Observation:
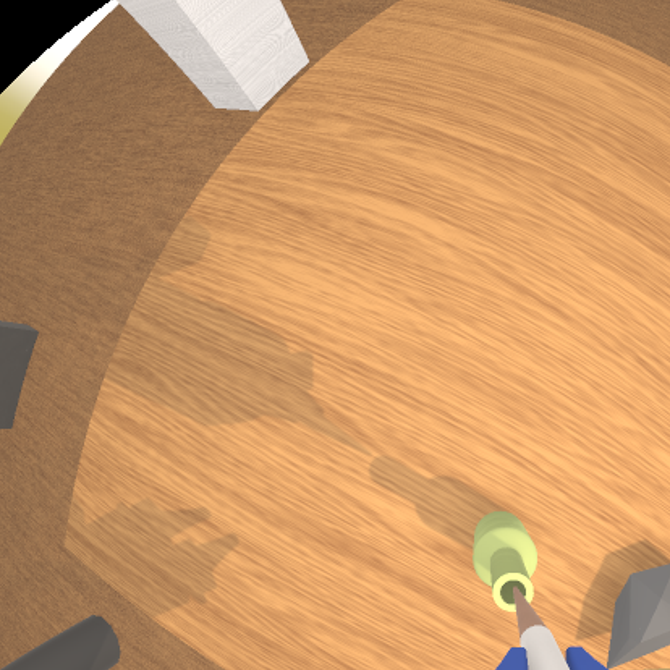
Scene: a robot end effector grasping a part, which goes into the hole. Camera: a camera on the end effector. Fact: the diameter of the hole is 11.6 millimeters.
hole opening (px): [513, 592]
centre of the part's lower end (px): [515, 588]
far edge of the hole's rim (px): [516, 604]
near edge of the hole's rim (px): [510, 580]
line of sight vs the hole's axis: 19°
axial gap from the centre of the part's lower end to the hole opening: 11.8 mm
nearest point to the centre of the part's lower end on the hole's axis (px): [515, 601]
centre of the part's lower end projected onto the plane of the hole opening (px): [513, 580]
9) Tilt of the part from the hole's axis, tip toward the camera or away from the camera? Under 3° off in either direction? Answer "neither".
neither
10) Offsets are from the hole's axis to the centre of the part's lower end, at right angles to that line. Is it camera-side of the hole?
Yes.
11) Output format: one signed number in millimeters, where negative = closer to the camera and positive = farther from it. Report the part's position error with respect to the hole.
-5.4
